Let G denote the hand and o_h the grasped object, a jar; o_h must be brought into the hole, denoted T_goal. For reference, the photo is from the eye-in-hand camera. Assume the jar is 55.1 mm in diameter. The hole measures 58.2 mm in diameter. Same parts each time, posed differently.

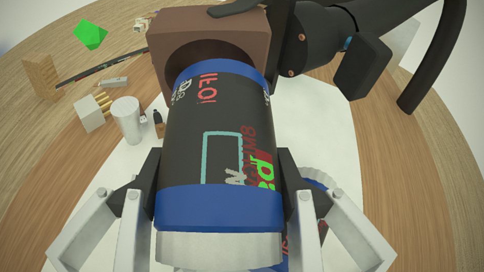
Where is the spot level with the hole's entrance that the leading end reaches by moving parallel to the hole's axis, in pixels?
(221, 78)

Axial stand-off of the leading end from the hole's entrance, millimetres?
13 mm

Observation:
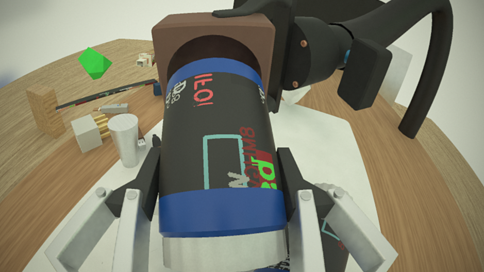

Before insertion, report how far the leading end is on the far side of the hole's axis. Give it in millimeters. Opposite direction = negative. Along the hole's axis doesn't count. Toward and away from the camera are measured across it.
2

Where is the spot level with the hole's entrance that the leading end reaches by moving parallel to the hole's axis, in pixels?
(215, 83)

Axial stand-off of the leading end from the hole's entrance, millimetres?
9 mm

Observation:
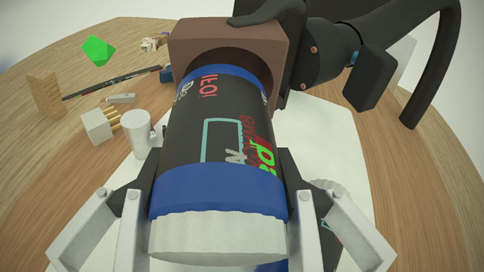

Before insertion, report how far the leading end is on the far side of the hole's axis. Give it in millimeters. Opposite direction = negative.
4

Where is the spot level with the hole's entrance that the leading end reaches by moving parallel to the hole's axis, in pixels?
(221, 91)

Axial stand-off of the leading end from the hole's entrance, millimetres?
9 mm

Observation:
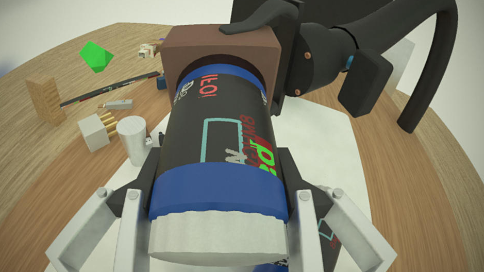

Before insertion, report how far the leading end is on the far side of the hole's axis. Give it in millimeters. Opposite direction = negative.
0

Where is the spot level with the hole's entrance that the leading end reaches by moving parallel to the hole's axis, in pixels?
(220, 94)

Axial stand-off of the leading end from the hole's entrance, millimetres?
7 mm

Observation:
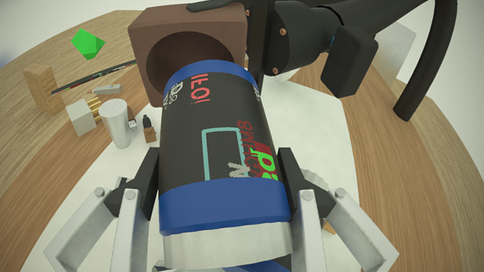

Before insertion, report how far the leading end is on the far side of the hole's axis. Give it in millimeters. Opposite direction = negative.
3

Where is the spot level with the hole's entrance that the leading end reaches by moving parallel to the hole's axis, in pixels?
(211, 79)

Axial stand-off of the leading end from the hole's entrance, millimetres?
15 mm

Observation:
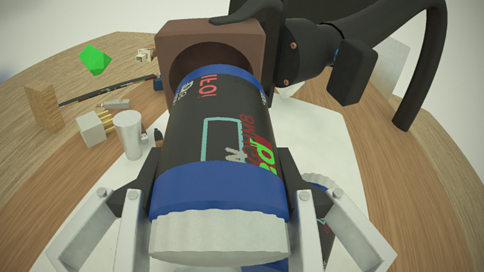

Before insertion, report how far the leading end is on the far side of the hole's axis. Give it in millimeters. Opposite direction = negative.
3

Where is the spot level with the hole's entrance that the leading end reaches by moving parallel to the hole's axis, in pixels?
(220, 85)

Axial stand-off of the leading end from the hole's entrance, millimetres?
19 mm

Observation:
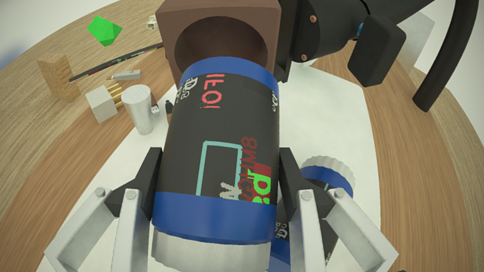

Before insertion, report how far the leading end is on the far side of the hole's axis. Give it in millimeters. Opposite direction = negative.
5

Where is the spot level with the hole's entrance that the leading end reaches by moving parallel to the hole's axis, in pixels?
(230, 65)

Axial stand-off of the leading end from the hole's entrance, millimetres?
21 mm

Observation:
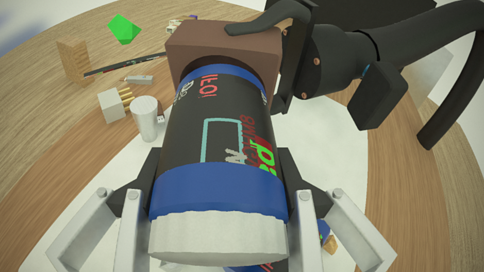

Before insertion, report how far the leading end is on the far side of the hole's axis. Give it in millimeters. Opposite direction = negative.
-3

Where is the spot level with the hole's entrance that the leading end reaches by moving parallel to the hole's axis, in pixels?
(224, 88)

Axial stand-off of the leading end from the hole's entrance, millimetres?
11 mm
